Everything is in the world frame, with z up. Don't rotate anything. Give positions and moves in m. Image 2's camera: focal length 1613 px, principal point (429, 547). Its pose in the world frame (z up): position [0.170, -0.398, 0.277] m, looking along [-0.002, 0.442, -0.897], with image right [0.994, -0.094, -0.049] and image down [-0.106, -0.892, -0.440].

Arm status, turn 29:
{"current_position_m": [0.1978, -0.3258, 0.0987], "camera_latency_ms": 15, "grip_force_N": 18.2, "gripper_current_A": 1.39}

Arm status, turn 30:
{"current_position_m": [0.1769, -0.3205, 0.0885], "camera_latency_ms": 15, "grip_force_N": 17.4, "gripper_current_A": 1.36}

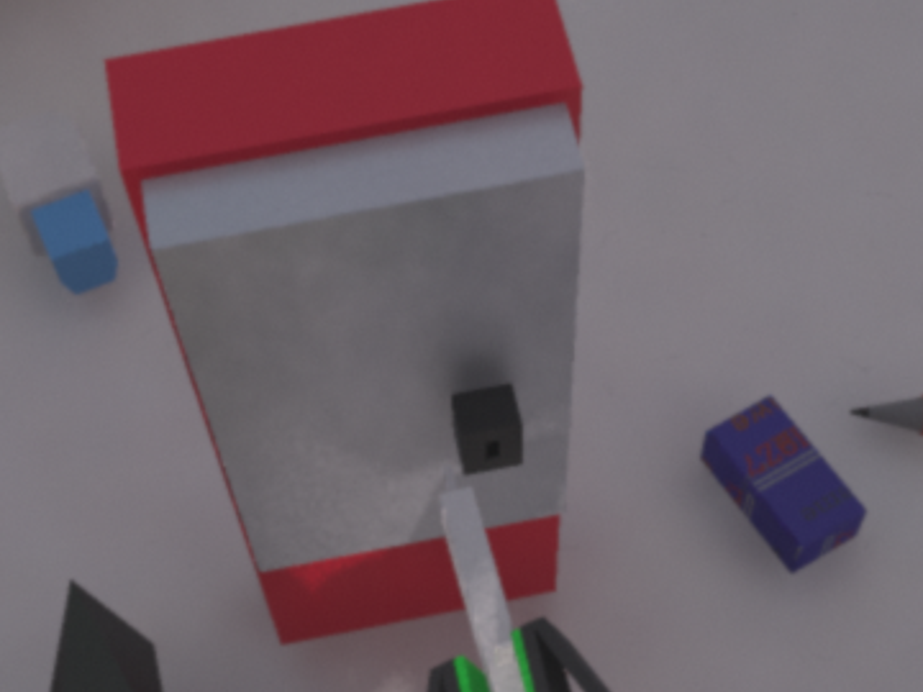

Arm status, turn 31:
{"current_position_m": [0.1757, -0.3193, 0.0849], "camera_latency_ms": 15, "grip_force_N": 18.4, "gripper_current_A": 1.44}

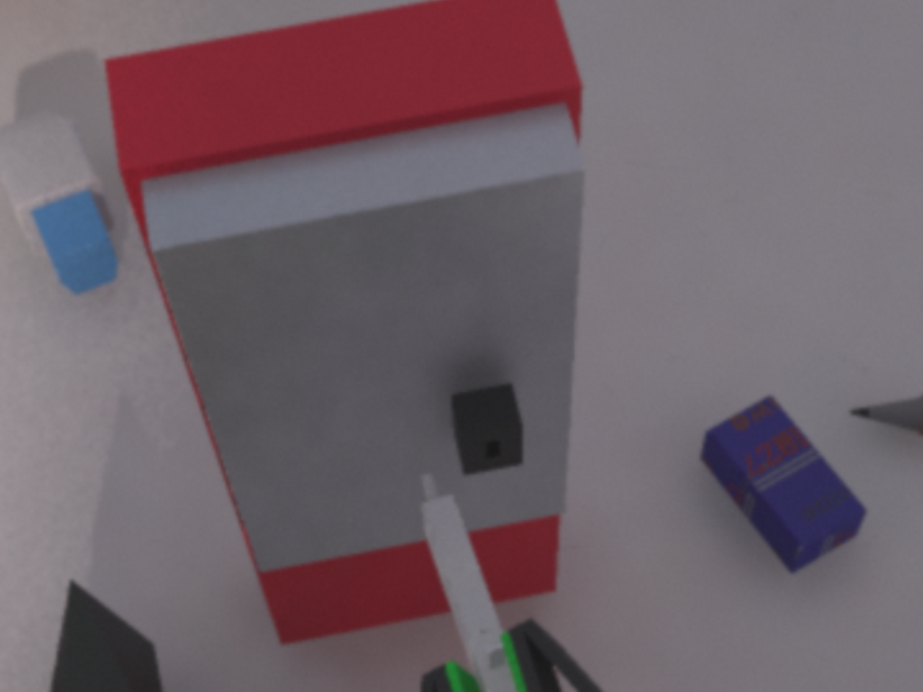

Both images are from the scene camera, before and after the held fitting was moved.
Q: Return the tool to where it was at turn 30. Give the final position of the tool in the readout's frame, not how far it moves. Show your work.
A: Now at [0.1757, -0.3193, 0.0849]
Move by [0.0012, -0.0012, 0.0036]
x: 0.1757 + 0.0012 = 0.1769
y: -0.3193 - 0.0012 = -0.3205
z: 0.0849 + 0.0036 = 0.0885
=> [0.1769, -0.3205, 0.0885]

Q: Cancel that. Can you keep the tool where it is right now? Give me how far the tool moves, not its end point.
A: [0.0000, 0.0000, 0.0000]
